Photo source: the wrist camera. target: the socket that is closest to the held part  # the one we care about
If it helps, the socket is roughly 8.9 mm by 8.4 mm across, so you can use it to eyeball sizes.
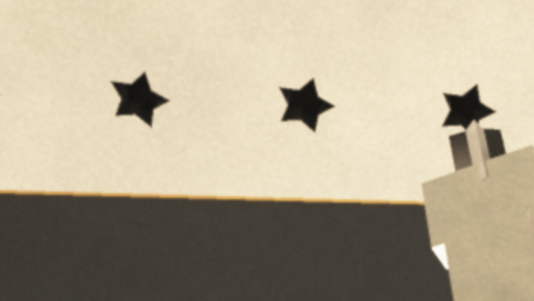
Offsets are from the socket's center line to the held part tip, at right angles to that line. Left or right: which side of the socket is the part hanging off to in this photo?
right

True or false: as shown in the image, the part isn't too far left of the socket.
True

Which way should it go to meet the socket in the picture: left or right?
Left

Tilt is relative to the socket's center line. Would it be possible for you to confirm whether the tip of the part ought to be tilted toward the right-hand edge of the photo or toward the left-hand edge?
It ought to be tilted toward the right-hand edge.

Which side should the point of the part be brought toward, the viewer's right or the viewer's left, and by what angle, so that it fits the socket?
The viewer's right, 3°

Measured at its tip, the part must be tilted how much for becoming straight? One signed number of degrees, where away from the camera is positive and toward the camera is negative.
+27°

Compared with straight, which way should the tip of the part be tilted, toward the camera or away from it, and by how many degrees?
Away from the camera, 27°

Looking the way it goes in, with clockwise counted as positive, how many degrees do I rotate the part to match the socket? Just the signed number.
+25

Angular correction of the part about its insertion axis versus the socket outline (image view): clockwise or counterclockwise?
clockwise

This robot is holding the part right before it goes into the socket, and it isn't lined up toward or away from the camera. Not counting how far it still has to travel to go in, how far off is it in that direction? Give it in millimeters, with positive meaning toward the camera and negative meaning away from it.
+4.8 mm

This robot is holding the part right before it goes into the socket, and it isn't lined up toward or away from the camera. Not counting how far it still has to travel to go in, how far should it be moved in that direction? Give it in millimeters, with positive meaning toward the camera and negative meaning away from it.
-4.8 mm
